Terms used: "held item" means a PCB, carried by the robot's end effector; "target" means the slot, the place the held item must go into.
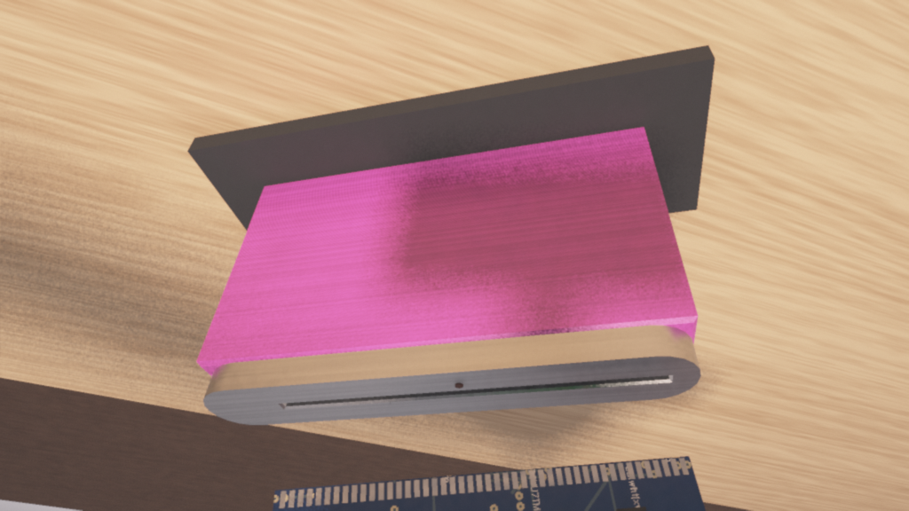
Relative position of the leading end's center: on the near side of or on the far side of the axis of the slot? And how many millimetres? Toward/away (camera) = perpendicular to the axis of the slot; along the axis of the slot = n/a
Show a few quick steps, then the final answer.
Leading end at (482, 473), slot at (463, 393)
Gap along the axis ≈ 16.8 mm
Pushed straight in, it lands at (483, 404)
Its miss has a component of 10.3 px to the far side
Scale that way ≈ 1.88 px/mm
Offset = 10.3 / 1.88 = 5.5 mm
So: 5.5 mm to the far side
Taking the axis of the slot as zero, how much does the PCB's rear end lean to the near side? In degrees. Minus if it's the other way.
-5
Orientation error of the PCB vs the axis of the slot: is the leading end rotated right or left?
left
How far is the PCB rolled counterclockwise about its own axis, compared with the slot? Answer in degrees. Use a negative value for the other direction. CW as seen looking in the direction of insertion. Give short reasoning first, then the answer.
Across its leading end, its midline runs from (286, 489) to (677, 457)
Matched to the slot, that would run from (299, 498) to (684, 446)
So it's rolled about 11° clockwise
So: -11
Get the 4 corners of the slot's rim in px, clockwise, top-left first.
(287, 404), (662, 377), (662, 382), (291, 408)
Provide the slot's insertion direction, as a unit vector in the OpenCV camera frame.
[0.04, -0.76, 0.65]
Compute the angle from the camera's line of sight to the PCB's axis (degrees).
76
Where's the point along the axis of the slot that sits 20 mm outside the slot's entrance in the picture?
(460, 478)
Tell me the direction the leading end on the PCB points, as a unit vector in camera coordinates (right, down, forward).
[-0.07, -0.81, 0.59]
